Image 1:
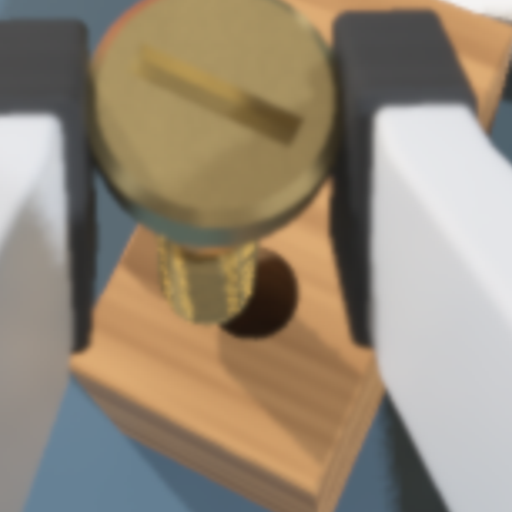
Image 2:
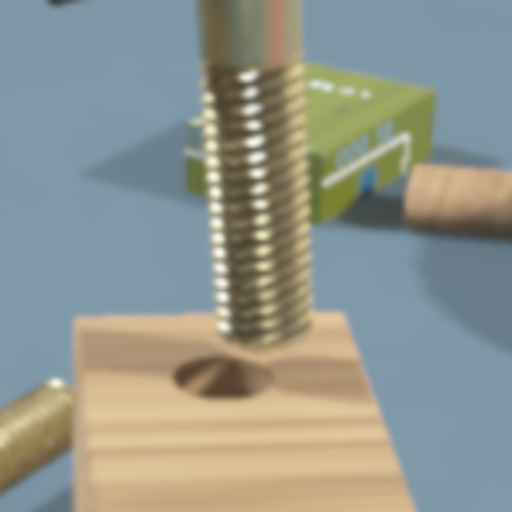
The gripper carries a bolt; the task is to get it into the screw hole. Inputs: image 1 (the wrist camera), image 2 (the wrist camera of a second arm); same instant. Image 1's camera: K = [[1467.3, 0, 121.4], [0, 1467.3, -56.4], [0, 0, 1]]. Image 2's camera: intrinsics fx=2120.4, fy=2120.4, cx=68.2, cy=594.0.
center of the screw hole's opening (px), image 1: [251, 292]
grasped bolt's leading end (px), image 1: [205, 279]
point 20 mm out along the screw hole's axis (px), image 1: [242, 250]
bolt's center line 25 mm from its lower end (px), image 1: [208, 226]
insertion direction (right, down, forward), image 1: [0.14, 0.46, 0.88]
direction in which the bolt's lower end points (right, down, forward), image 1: [0.04, 0.44, 0.90]
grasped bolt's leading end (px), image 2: [265, 330]
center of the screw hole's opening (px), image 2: [222, 378]
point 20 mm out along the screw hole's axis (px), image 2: [228, 223]
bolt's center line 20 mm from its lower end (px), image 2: [257, 176]
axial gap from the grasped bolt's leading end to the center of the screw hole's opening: 0.0052 m
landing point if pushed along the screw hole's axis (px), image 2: [263, 369]
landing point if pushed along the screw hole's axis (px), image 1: [208, 289]
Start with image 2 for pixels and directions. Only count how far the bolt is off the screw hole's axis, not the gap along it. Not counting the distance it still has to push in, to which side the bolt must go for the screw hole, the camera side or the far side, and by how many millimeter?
To the camera side, 2.8 mm.
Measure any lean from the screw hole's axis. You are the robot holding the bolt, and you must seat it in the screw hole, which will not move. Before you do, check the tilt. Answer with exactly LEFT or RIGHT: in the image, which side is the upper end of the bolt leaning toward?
LEFT
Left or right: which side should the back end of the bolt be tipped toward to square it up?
Right
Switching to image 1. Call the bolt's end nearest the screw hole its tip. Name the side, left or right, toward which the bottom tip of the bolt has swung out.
left
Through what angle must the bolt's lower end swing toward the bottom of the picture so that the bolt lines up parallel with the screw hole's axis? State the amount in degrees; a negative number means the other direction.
1.1
